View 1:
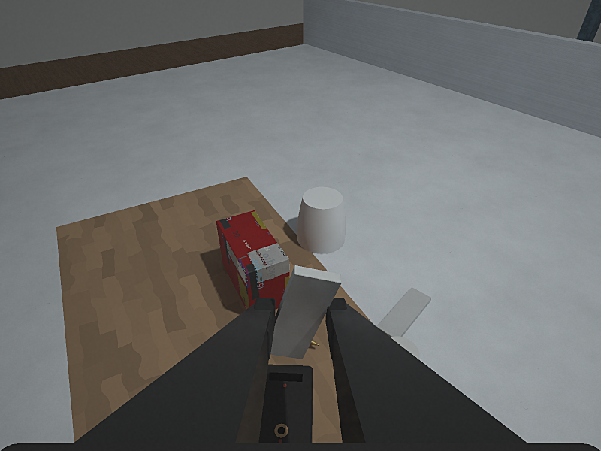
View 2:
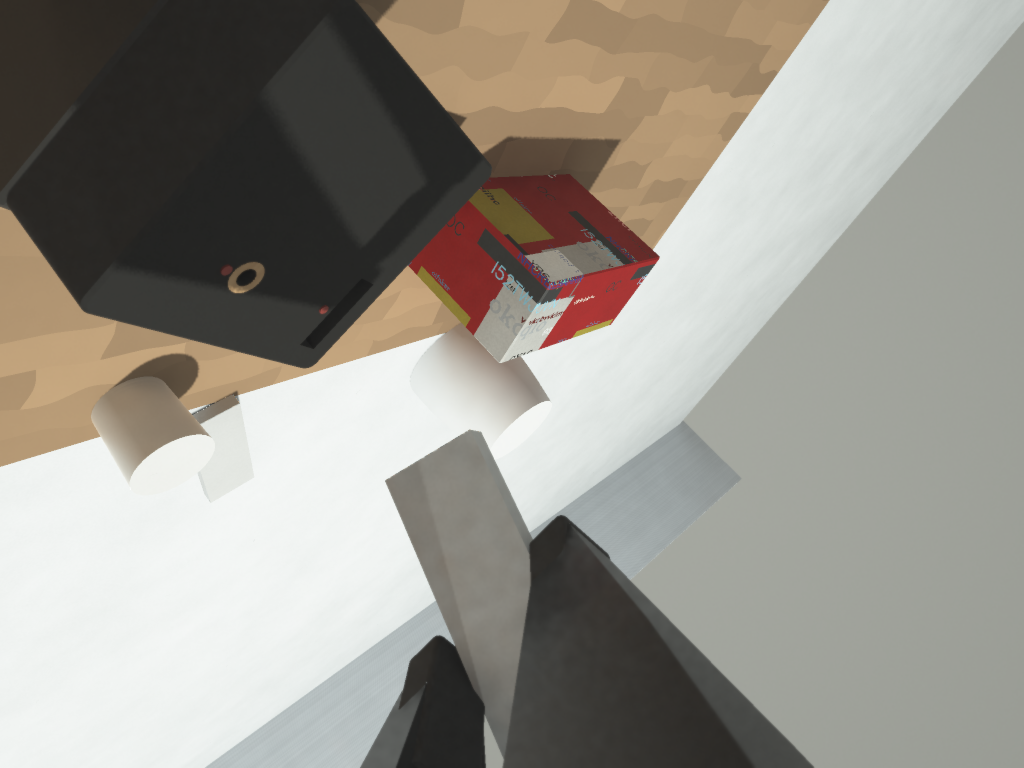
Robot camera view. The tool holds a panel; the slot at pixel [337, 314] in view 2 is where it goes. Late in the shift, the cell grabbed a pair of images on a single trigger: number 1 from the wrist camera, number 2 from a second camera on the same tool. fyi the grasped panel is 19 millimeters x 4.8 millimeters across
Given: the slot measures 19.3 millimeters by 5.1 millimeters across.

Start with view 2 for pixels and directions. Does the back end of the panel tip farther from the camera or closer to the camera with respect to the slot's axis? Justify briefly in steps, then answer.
If it were straight, the panel would be seen about 72° from end-on
It's seen about 75° from end-on
Its back end leans 75 - 72 = 3° farther from the camera, so its leading end points closer to the camera
Answer: farther
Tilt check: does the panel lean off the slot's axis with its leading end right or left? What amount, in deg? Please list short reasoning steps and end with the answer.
Leading end at (432, 455)
30 mm back along its center line: (503, 611)
If it were straight, that would be at (542, 584)
The difference has a component of 47.9 px left
At about 6.01 px/mm, that's 47.9 / 6.01 = 8.0 mm
Its back end leans asin(8.0 / 30) = 15° that way, so its leading end points right
Answer: 15° right
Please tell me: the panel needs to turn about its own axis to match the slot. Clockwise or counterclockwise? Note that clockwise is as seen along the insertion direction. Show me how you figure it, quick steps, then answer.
Across its leading end, its midline runs from (391, 480) to (475, 429)
Matched to the slot, that would run from (390, 480) to (476, 430)
So it's rolled about 2° counterclockwise
Answer: clockwise
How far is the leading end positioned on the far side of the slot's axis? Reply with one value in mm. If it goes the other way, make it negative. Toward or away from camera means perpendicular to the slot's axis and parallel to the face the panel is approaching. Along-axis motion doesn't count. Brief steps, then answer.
View 2: leading end at (432, 455), slot at (337, 314)
View 1: leading end at (283, 352), slot at (285, 377)
Let g be the gap along the axis, d the offset away from view 2's camera, and s the offset to the right in view 2
s ≈ -3.8 mm
In view 2 it looks 29.9 mm out along the axis: 0.86 g + 0.5 d + 0.01 s = 29.9
In view 1 it looks 11.3 mm out along the axis: 0.52 g + 0.79 d + 0.32 s = 11.3
Solving: g = 41.5 mm, d = -11.5 mm
Answer: -11.5
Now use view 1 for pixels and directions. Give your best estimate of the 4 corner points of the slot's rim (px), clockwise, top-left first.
(269, 372), (302, 373), (302, 381), (268, 380)
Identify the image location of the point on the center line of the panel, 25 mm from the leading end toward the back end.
(296, 322)
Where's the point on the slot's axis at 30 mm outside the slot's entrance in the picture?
(284, 345)
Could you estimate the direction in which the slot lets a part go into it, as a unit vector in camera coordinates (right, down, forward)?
[0.00, 0.79, 0.61]
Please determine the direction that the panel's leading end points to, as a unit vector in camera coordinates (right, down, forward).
[-0.26, 0.73, 0.63]
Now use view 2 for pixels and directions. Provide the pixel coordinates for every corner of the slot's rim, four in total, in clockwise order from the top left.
(361, 278), (373, 284), (313, 349), (300, 344)
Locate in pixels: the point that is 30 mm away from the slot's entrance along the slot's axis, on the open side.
(424, 415)
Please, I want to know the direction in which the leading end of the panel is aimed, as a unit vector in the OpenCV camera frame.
[-0.43, -0.86, 0.29]
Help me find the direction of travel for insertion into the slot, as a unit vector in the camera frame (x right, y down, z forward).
[-0.65, -0.70, 0.30]
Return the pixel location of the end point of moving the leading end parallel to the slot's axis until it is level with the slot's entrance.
(303, 304)
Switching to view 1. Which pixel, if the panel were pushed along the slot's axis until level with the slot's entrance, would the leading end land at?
(285, 396)
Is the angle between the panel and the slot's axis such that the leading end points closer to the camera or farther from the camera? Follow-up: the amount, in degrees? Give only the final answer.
4° farther
